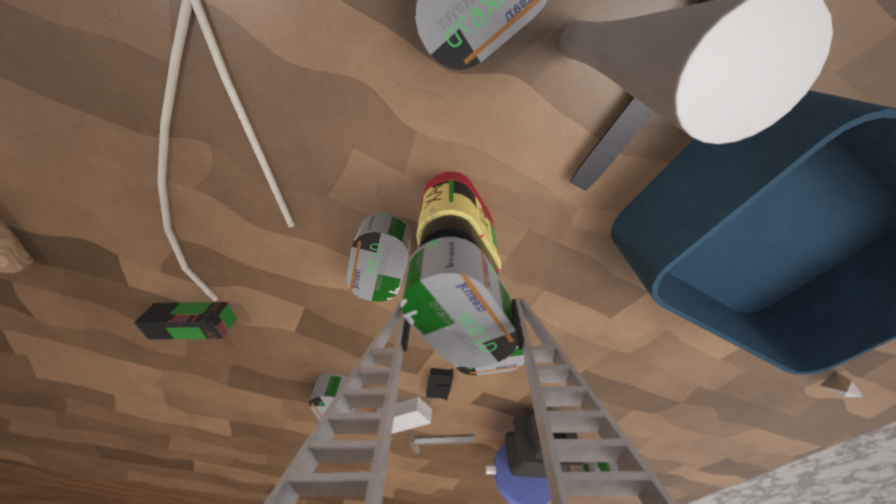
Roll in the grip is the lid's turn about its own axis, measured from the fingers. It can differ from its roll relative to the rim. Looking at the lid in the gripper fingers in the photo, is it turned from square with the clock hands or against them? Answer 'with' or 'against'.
against
